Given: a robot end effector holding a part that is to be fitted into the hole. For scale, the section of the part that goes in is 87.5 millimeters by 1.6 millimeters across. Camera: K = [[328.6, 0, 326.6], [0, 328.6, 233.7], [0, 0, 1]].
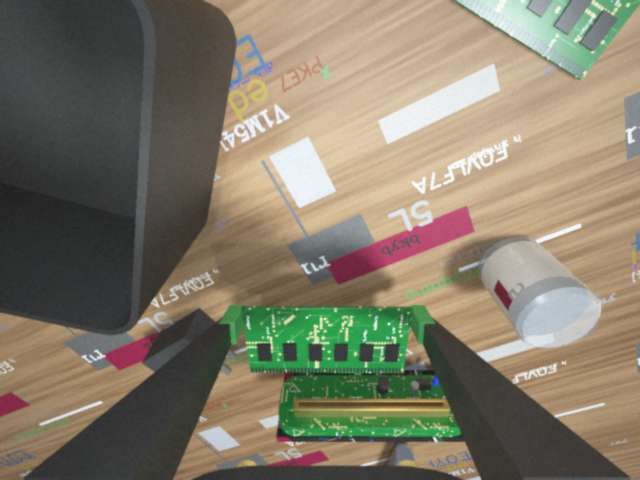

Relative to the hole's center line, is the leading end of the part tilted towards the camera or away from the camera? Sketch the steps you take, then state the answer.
If it were straight, the part would be seen about 38° from end-on
It's seen about 41° from end-on
Its back end leans 41 - 38 = 3° away from the camera, so its leading end points towards the camera
Answer: Towards
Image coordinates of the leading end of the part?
(326, 371)
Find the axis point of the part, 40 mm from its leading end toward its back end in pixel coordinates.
(327, 317)
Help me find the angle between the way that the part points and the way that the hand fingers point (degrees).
78°
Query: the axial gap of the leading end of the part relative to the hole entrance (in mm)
25.3 mm
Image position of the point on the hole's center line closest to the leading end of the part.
(374, 376)
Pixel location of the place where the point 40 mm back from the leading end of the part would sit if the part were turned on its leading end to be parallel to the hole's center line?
(326, 319)
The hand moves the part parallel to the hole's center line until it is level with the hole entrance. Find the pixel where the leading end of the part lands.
(326, 399)
